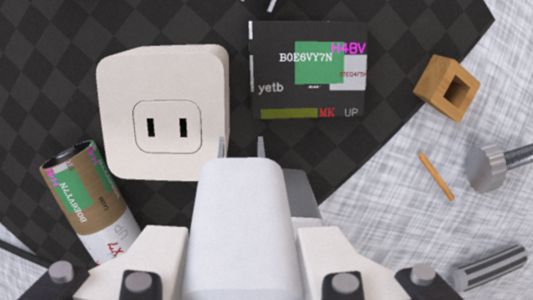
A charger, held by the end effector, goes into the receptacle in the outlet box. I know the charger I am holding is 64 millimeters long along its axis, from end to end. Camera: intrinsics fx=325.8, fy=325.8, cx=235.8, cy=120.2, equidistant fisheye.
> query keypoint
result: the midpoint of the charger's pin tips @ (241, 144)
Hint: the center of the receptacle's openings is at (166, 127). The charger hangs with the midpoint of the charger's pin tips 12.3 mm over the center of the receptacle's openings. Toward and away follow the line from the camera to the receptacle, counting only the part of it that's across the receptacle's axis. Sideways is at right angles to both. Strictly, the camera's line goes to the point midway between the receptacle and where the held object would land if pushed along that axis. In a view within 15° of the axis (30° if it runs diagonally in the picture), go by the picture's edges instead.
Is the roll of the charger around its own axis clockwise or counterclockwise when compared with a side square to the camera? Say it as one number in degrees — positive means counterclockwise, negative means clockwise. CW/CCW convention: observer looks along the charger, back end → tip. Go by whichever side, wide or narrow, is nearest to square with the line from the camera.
-0.5

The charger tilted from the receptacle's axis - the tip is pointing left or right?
left

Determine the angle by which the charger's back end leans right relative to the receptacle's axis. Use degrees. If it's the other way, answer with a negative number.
4.0

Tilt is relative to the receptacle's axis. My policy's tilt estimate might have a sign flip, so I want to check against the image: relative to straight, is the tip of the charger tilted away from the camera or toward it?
The tip is tilted toward the camera.

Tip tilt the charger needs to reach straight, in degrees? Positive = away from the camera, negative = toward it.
+8.9°

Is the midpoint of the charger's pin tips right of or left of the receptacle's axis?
right

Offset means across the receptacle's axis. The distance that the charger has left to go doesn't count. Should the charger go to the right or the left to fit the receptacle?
It should go to the left.

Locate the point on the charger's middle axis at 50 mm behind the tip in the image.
(242, 265)

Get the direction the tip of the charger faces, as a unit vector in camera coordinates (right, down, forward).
[0.01, -0.46, 0.89]

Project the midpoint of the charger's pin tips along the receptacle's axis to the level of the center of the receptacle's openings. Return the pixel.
(241, 131)

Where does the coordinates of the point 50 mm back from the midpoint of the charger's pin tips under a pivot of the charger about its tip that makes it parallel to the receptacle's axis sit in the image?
(239, 237)
